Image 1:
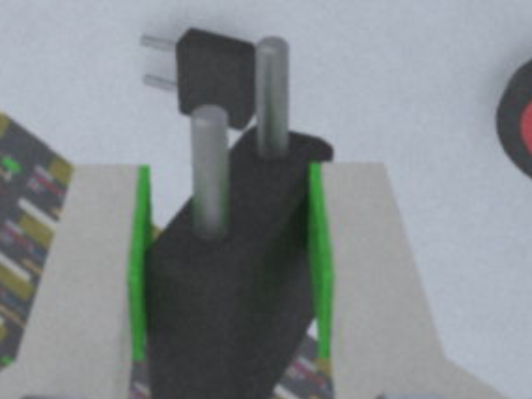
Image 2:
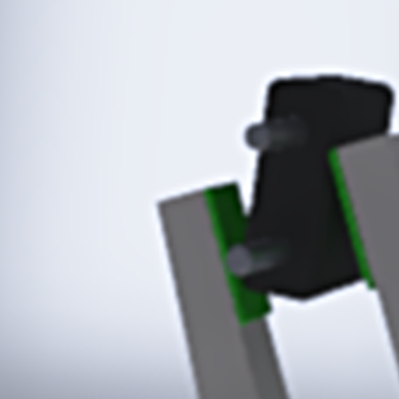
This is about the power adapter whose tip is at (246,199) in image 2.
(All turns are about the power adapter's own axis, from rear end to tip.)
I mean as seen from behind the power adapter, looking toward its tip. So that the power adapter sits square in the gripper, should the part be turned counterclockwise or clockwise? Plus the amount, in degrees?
Clockwise, 25.1°
